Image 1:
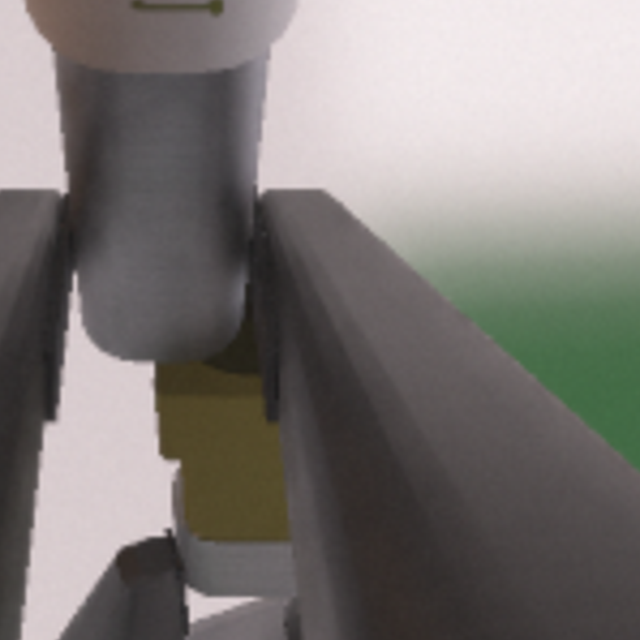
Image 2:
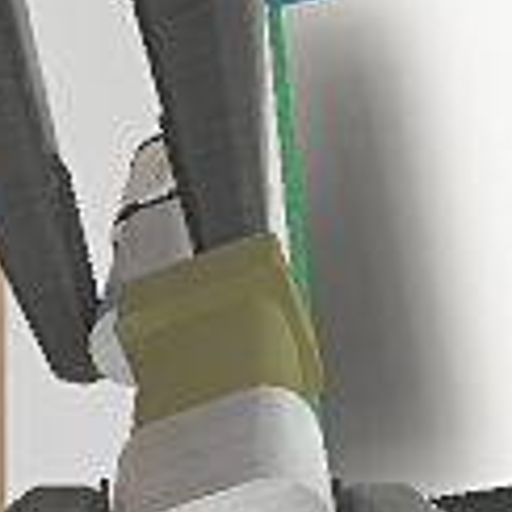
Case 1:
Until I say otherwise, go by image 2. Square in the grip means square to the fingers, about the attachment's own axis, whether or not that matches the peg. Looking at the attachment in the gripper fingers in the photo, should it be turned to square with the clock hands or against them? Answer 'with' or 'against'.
with

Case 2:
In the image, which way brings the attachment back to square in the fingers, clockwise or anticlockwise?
clockwise

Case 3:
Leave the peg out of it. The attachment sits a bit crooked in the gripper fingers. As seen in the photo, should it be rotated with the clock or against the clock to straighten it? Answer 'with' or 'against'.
with

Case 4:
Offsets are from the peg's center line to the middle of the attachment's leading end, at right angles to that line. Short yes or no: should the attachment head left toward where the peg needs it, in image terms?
Yes

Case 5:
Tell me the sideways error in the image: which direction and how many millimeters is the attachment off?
Right, 8.9 mm

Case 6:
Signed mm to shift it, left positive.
8.9 mm

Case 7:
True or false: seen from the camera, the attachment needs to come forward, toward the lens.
False

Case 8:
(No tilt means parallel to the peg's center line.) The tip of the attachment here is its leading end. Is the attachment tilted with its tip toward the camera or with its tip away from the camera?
It's tilted 1.6° with its tip away from the camera.

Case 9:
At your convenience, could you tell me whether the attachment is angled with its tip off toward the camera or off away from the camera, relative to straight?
Away

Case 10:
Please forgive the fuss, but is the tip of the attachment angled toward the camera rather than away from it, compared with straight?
No
